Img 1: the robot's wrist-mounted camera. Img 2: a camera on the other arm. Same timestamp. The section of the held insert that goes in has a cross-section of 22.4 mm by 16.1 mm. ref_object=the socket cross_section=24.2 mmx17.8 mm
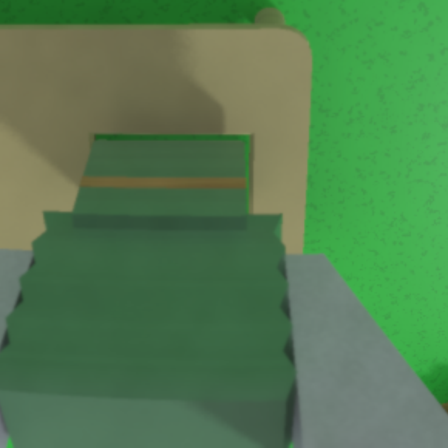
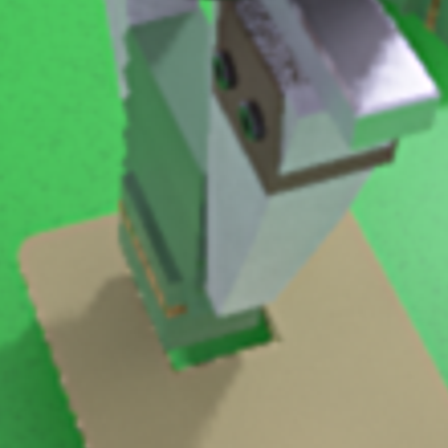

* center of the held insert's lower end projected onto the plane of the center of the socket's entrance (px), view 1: [172, 170]
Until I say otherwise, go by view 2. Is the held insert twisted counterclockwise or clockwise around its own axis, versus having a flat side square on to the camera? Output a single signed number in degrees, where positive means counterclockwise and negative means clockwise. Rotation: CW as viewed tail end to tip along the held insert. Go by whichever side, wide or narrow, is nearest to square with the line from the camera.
24
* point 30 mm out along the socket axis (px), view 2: [211, 181]
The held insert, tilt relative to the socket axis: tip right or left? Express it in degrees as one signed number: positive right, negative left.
0
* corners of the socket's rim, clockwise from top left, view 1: [92, 135], [249, 136], [248, 229], [102, 227]
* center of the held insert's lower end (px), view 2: [187, 287]
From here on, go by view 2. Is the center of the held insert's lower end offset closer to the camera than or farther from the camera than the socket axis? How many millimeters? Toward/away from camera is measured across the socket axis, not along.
closer, 1.0 mm
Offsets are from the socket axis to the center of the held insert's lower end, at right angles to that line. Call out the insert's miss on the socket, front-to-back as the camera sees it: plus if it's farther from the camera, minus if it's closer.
-1.0 mm
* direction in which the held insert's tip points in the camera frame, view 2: [0.03, 0.63, 0.78]
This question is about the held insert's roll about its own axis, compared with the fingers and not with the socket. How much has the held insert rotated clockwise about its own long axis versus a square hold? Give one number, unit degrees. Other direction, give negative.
0
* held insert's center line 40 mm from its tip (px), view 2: [199, 124]
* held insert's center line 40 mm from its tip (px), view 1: [148, 378]
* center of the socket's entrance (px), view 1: [172, 184]
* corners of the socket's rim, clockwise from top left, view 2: [126, 254], [224, 228], [277, 338], [175, 368]
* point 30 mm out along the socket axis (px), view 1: [157, 314]
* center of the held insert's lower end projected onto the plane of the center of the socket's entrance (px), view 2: [185, 299]
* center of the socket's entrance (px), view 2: [200, 296]
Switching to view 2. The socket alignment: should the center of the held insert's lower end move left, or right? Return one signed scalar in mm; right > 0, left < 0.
2.4
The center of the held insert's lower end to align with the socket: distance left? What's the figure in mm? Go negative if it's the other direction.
-2.4
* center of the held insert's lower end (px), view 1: [171, 183]
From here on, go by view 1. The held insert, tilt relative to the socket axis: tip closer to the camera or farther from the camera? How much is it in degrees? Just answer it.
0°
